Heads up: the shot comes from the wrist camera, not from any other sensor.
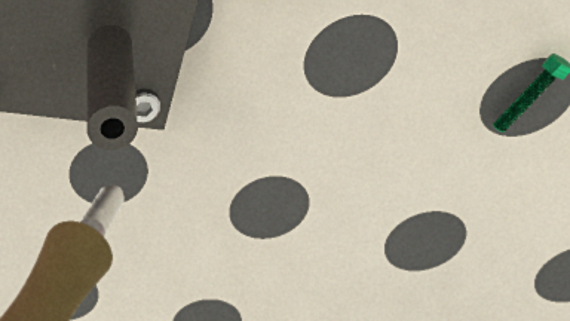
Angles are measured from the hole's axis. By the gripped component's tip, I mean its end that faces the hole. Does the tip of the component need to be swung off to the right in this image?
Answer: No.
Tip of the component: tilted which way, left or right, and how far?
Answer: 21° to the right
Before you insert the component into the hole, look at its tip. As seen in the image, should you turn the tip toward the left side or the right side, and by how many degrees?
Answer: The left side, 21 degrees
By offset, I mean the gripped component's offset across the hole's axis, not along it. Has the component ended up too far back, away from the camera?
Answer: No
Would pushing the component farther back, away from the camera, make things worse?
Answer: No
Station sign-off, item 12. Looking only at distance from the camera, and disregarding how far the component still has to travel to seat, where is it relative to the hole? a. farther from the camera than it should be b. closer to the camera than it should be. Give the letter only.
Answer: b
